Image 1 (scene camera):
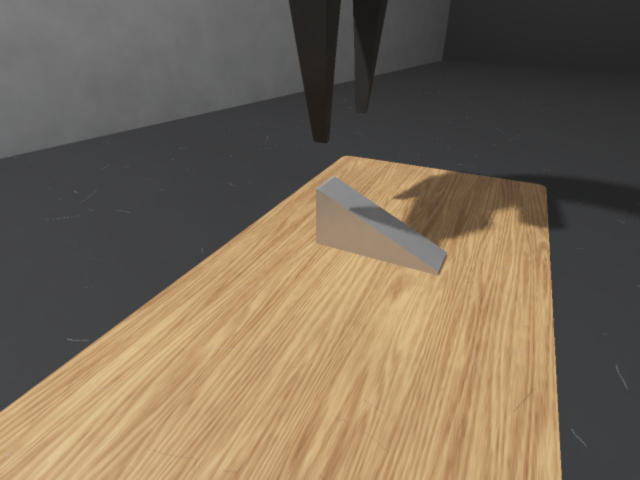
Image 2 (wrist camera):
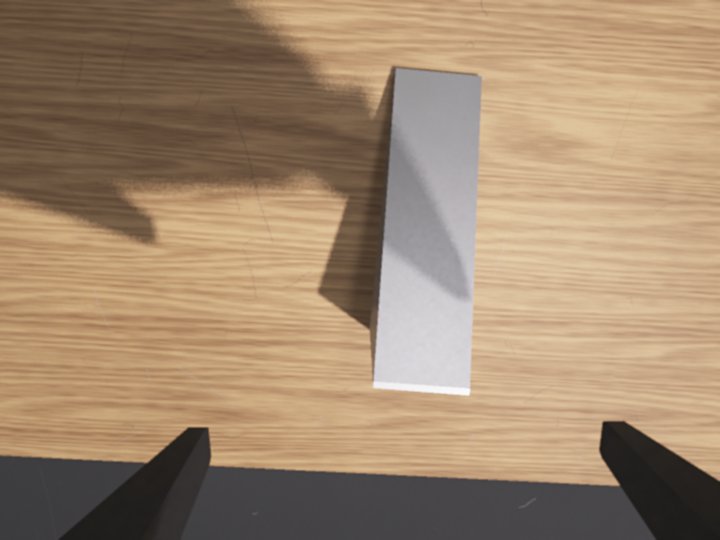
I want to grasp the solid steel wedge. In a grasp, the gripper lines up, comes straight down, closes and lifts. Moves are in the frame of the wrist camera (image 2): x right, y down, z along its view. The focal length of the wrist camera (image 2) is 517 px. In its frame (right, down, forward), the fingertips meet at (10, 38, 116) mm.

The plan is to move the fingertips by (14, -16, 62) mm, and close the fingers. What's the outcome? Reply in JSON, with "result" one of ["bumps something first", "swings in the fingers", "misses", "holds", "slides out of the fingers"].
{"result": "holds"}

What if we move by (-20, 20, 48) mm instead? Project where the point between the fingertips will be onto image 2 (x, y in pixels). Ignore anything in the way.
(329, 450)

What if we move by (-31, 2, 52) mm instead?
(295, 391)
